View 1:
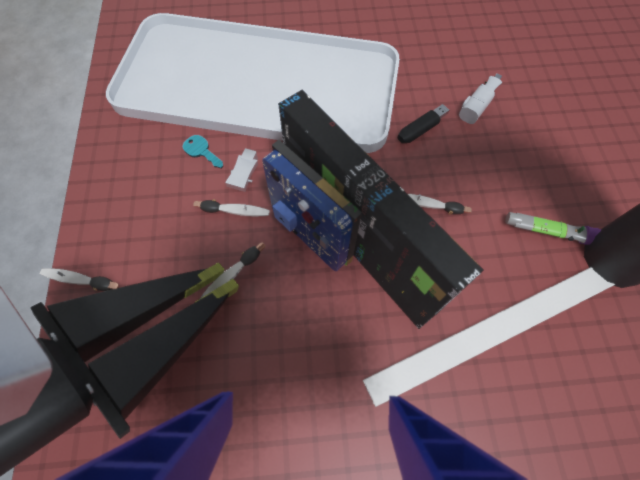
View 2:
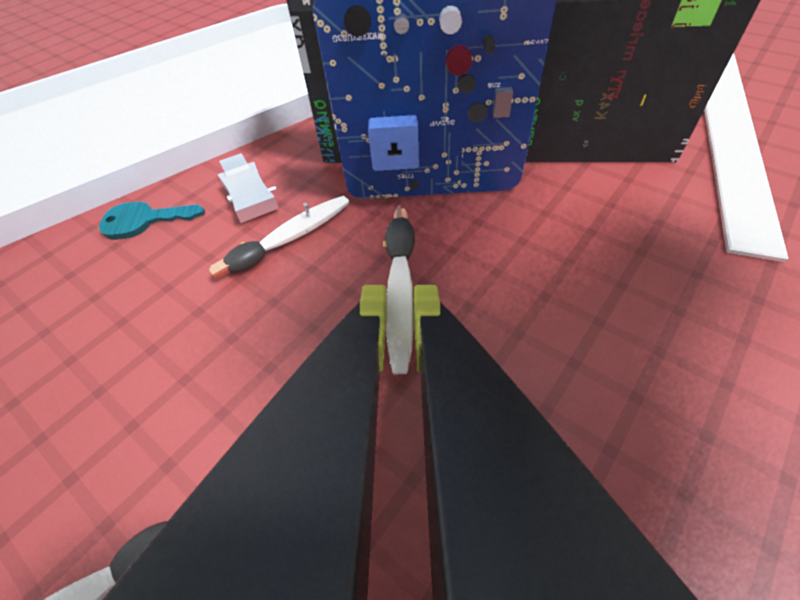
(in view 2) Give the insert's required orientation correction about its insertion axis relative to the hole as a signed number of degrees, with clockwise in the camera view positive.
8.0°
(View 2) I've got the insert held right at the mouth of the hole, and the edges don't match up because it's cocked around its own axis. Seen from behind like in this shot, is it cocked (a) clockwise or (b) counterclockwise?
b
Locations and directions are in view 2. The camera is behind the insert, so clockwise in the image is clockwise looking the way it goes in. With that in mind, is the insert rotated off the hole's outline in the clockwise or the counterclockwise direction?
It's rotated off in the counterclockwise direction.
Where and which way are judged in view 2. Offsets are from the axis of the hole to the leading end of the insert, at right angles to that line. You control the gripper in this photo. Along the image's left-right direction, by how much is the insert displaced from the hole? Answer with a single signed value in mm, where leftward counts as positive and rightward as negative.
-1.4 mm
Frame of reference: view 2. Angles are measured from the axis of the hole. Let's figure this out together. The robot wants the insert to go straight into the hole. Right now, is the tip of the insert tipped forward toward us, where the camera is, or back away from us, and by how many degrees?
Forward toward us, 11.7 degrees.
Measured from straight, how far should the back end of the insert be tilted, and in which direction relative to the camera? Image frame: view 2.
11.7°, toward the camera
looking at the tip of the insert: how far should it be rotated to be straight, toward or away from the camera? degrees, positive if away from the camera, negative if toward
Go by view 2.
+11.7°
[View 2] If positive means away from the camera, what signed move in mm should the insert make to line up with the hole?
-10.3 mm
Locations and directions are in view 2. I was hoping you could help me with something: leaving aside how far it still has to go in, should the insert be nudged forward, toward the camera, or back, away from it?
forward
